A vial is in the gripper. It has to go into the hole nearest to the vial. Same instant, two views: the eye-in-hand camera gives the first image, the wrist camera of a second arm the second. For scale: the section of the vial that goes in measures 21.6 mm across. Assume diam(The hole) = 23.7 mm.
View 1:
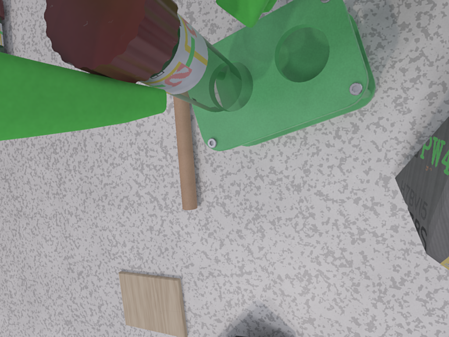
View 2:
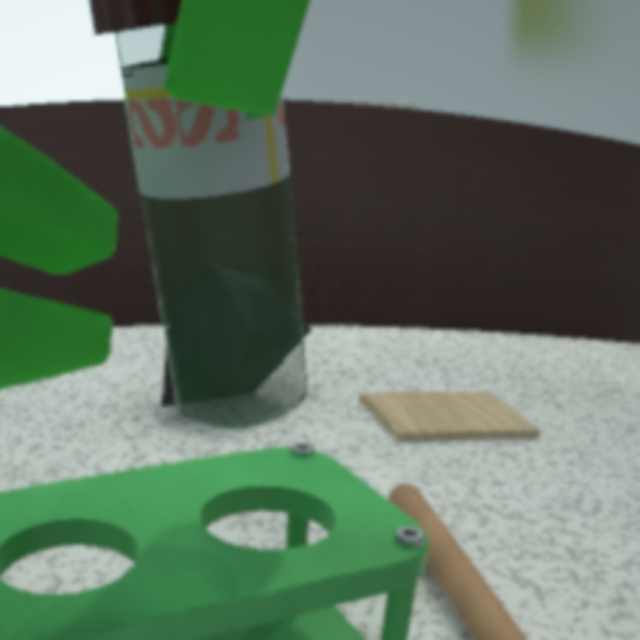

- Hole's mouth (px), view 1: (230, 86)
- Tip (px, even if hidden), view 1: (217, 86)
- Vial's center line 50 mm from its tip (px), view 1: (153, 45)
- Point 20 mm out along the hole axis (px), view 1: (208, 82)
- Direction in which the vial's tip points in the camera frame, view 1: [0.34, 0.01, 0.94]
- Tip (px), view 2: (242, 398)
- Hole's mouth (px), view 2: (268, 515)
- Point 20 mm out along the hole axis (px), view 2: (272, 406)
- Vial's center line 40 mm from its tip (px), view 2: (211, 158)
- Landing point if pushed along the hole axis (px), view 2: (239, 510)
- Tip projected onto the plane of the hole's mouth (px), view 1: (239, 90)
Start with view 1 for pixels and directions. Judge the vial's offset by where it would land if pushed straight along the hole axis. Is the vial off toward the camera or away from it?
toward
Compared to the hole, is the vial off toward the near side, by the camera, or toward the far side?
Toward the near side, 5.2 mm.
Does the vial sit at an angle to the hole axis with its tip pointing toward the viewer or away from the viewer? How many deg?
Away, 6.5°
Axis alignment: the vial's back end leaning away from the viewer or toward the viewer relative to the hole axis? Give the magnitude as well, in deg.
Toward, 6.5°
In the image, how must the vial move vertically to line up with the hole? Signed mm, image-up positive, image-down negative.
+1.0 mm
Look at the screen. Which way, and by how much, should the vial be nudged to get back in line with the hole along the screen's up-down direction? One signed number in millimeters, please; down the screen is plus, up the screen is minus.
-1.0 mm
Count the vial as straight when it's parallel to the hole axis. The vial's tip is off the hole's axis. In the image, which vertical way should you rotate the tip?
Up
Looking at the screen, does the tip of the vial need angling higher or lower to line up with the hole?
Higher
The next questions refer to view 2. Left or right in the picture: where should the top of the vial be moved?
Right
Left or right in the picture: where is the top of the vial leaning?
Left
